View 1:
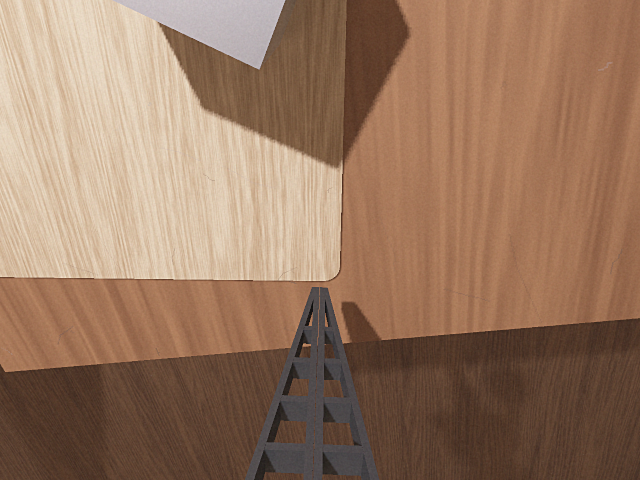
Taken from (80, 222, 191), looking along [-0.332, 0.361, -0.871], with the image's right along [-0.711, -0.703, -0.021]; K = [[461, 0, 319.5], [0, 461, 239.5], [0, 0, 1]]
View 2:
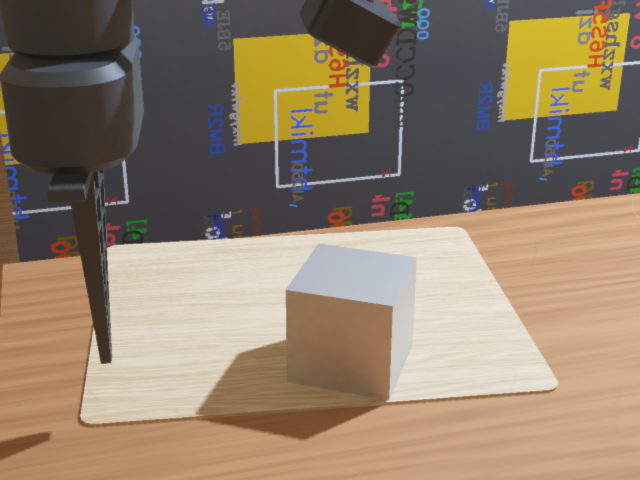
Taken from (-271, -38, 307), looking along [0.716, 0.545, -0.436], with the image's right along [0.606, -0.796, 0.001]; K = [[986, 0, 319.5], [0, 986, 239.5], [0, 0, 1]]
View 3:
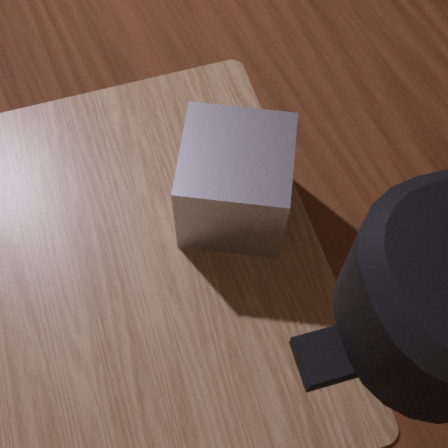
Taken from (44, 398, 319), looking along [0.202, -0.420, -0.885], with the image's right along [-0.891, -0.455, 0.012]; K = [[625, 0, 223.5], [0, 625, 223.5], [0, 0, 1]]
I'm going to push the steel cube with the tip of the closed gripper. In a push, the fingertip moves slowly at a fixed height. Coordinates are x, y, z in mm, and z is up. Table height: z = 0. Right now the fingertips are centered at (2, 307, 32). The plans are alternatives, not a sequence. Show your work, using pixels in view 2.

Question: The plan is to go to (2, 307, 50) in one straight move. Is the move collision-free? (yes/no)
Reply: Path of the gripper's tip: (106, 360) to (103, 330)
Height above the table: 32 mm to 50 mm
Nothing is in the way.
Answer: yes

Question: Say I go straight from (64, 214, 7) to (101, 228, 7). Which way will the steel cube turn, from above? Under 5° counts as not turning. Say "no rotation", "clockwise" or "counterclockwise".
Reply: Center of mass: (352, 319)
Path: (325, 409) to (344, 368)
The line of the push goes through the center of mass.
That leaves almost no lever to turn it.
Answer: no rotation

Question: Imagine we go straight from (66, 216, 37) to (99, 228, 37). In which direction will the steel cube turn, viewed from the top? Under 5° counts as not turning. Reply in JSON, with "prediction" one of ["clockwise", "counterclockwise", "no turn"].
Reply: Center of mass: (352, 319)
Path: (324, 356) to (343, 322)
The line of the push goes through the center of mass.
That leaves almost no lever to turn it.
Answer: {"prediction": "no turn"}
